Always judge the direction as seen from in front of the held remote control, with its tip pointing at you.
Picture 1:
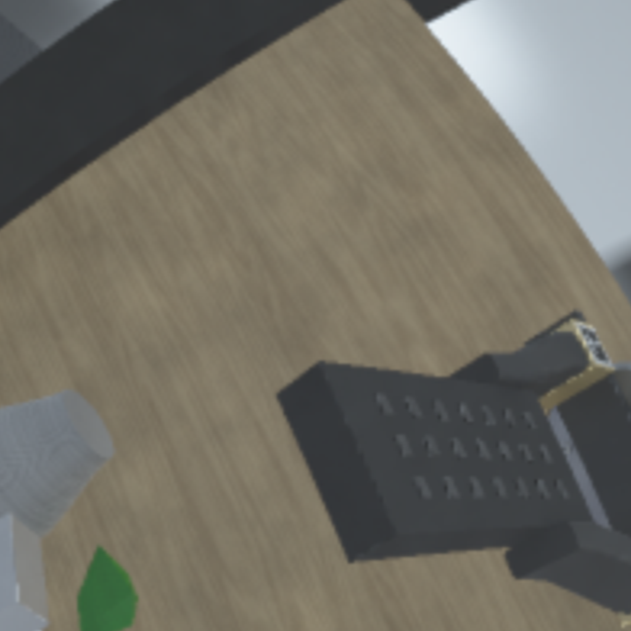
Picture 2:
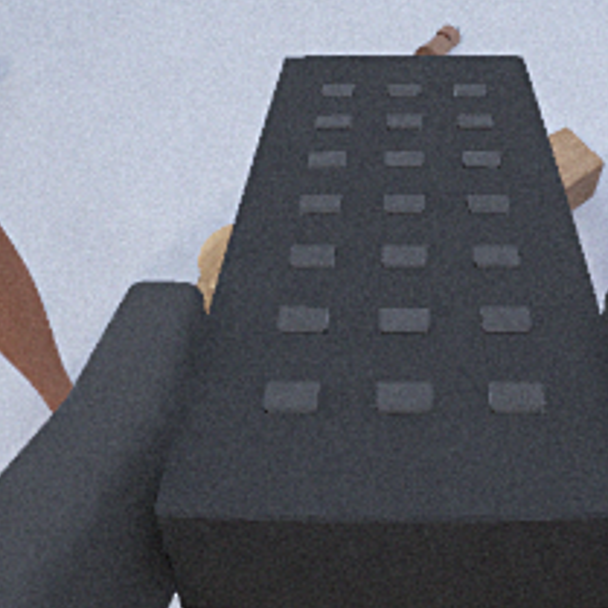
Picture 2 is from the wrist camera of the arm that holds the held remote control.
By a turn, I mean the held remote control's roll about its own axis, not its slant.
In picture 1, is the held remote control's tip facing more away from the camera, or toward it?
toward
